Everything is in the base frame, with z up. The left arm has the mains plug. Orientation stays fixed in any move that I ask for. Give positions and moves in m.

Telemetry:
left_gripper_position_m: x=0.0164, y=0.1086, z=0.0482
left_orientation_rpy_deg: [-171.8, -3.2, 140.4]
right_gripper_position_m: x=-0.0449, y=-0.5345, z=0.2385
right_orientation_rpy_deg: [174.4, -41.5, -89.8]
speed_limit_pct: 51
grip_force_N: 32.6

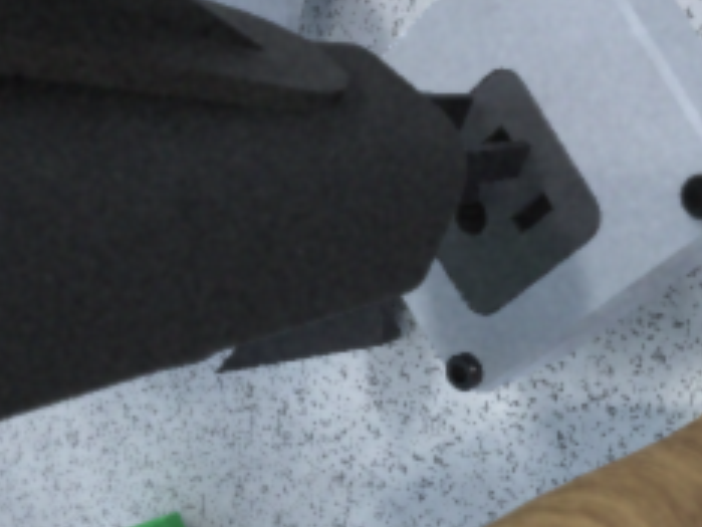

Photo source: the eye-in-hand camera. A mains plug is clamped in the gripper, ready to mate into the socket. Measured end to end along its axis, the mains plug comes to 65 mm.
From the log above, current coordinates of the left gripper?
x=0.0164, y=0.1086, z=0.0482
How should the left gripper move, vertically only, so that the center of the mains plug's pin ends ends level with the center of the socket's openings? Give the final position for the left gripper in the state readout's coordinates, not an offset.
x=0.0164, y=0.1086, z=0.0475
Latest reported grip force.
32.6 N
